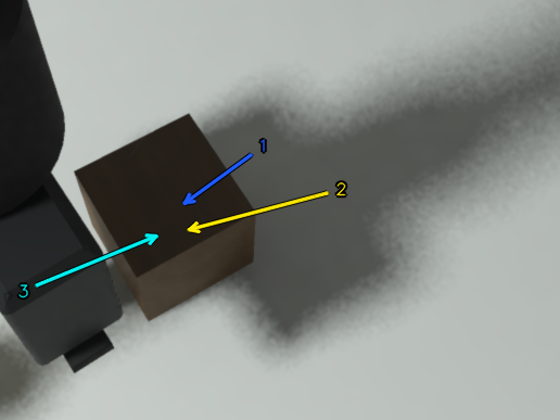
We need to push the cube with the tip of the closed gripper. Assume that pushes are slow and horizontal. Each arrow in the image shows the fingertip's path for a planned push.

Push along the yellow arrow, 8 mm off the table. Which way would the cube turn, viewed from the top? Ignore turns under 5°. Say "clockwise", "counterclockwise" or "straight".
straight
